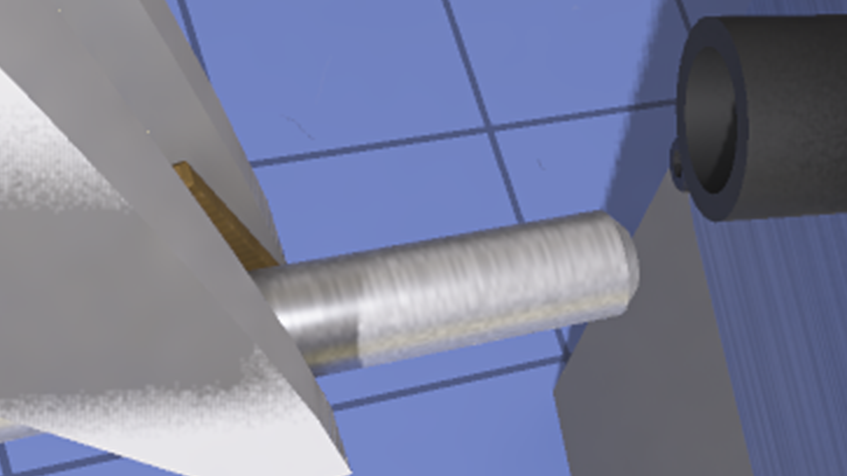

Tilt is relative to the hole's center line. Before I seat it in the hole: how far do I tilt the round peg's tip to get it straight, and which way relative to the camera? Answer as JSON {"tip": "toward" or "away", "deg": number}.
{"tip": "toward", "deg": 3}

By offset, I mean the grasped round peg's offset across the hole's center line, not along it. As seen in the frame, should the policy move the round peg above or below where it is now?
Above

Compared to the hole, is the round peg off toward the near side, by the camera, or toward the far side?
Toward the far side, 4 mm.

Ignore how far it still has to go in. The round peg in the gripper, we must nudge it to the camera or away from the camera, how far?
To the camera, 4 mm.

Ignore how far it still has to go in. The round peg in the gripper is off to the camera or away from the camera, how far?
Away from the camera, 4 mm.

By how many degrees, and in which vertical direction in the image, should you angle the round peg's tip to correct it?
6° down

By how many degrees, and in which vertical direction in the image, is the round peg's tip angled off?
6° up

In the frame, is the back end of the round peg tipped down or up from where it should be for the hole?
down
